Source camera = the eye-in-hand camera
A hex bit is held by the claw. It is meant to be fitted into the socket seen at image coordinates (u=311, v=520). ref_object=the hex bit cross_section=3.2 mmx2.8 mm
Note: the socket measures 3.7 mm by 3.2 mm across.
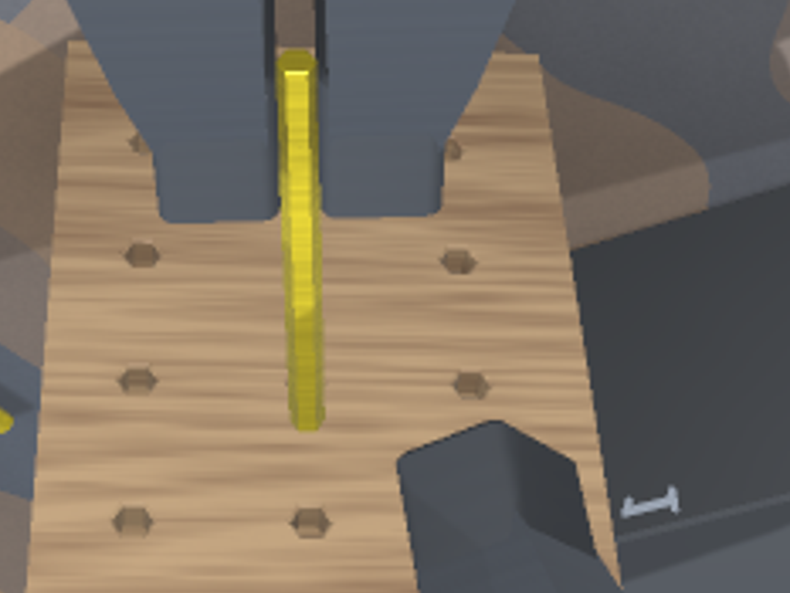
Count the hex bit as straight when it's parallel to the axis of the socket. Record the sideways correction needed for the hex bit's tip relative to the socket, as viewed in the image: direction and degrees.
Left, 5°
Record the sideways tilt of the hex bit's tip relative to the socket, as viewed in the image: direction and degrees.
Right, 5°
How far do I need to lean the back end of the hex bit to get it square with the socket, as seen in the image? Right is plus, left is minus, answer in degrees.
5°
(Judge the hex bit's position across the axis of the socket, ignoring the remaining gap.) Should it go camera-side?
Yes.
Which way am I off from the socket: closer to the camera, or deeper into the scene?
Deeper into the scene.
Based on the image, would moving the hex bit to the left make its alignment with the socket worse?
Yes
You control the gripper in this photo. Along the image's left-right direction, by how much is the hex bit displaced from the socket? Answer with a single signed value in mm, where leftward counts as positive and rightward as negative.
+1.5 mm
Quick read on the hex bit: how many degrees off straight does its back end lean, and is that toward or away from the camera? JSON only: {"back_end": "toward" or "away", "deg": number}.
{"back_end": "away", "deg": 3}
